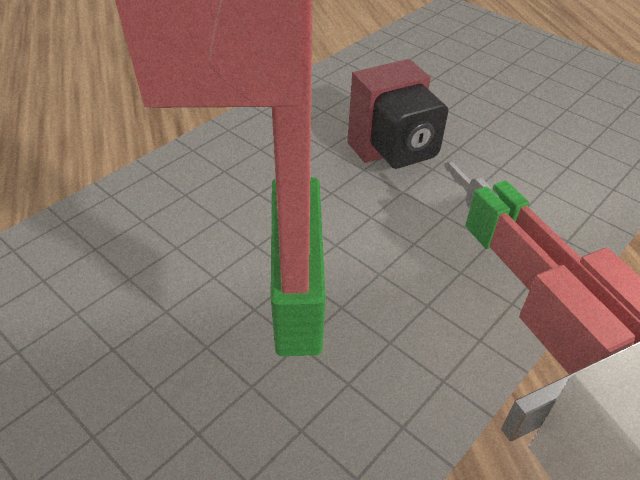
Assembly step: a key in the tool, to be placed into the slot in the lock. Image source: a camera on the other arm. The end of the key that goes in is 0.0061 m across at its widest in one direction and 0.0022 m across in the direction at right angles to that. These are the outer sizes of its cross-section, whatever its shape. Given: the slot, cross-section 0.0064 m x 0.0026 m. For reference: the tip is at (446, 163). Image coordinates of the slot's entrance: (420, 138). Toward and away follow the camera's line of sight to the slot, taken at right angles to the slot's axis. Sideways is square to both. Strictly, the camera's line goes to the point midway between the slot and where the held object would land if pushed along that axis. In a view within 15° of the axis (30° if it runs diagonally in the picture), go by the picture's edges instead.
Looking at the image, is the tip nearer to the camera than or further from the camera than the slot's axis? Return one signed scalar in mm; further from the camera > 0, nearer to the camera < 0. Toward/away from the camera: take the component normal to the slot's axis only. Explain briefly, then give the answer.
Tip at (446, 163), slot at (420, 138)
Gap along the axis ≈ 24.4 mm
Pushed straight in, it lands at (420, 137)
Its miss has a component of 0.2 px nearer to the camera
Scale that way ≈ 1.19 px/mm
Offset = 0.2 / 1.19 = 0.2 mm
Final answer: -0.2
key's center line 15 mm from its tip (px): (463, 181)
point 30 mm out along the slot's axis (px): (452, 170)
